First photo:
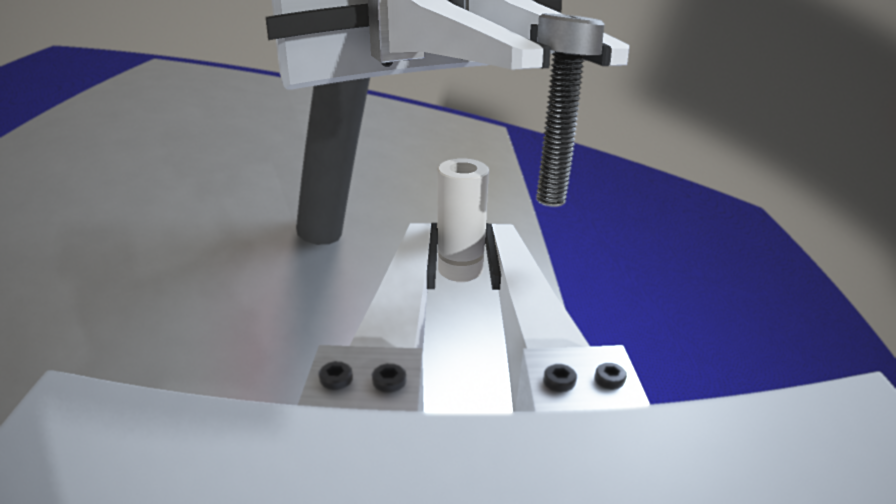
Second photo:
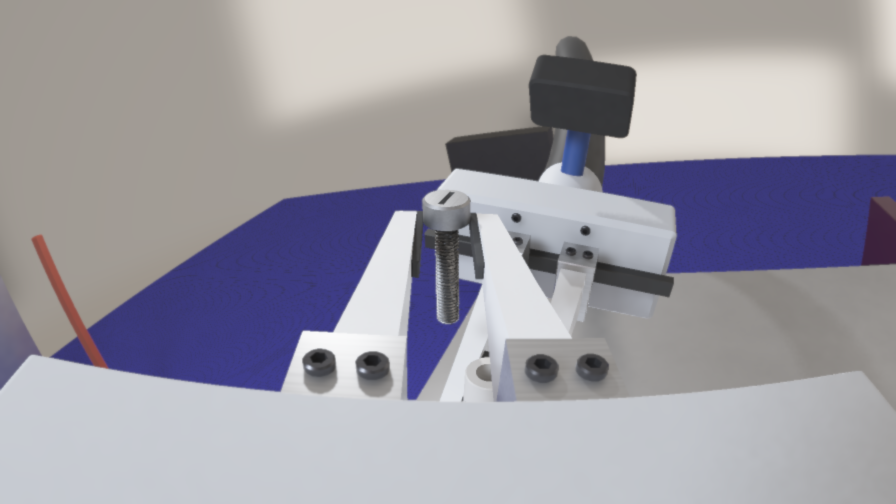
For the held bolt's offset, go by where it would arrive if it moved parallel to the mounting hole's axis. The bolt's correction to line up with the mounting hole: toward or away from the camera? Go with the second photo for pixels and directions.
Toward
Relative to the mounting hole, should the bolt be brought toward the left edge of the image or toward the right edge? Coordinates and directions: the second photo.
It should be brought toward the right edge.
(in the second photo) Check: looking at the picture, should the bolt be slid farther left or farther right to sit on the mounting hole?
Farther right
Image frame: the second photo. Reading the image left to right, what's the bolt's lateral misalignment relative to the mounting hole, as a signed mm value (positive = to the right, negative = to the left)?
-15 mm
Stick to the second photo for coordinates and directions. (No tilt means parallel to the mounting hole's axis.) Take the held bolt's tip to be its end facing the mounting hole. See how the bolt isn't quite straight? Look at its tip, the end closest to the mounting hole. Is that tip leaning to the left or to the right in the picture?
Right
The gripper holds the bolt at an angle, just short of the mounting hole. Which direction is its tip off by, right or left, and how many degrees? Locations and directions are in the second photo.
Right, 2 degrees
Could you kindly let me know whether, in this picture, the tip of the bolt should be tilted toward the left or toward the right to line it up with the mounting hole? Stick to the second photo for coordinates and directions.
The tip should be tilted toward the left.
